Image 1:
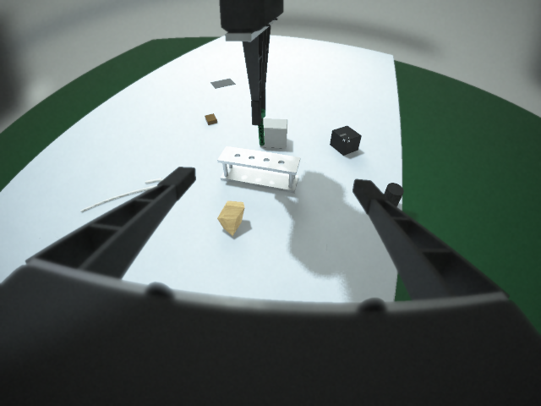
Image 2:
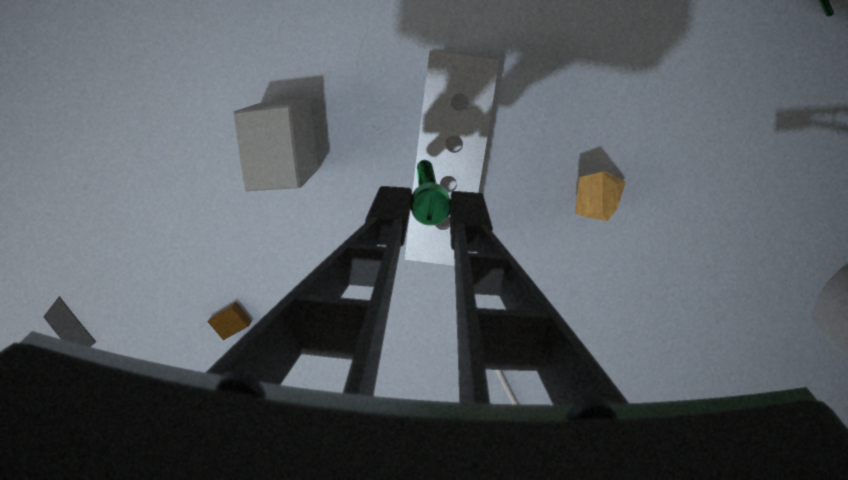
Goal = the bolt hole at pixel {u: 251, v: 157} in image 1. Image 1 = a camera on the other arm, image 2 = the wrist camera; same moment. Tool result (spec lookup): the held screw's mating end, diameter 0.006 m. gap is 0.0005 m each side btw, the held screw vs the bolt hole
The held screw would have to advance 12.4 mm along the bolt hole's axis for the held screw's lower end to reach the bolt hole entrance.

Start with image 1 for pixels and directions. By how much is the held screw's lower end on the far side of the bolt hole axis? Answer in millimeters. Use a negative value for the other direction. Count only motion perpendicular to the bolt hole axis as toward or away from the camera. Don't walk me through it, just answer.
7.0

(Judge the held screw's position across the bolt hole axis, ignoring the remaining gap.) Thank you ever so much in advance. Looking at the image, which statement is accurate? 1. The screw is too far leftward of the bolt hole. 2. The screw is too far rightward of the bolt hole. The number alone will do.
2

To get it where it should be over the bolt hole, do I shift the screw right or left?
left

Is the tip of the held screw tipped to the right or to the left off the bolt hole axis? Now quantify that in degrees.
2 degrees right

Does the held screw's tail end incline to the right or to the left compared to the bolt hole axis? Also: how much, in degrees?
2 degrees left

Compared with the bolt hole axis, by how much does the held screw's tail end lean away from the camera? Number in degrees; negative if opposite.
-4
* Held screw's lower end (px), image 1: (261, 144)
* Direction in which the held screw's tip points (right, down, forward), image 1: [0.03, 0.62, 0.78]
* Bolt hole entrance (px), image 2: (448, 184)
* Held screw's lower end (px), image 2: (424, 167)
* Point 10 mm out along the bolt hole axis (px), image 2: (448, 191)
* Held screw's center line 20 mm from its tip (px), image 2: (427, 183)
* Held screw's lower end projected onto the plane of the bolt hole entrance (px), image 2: (425, 159)
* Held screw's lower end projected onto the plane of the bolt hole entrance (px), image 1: (262, 153)
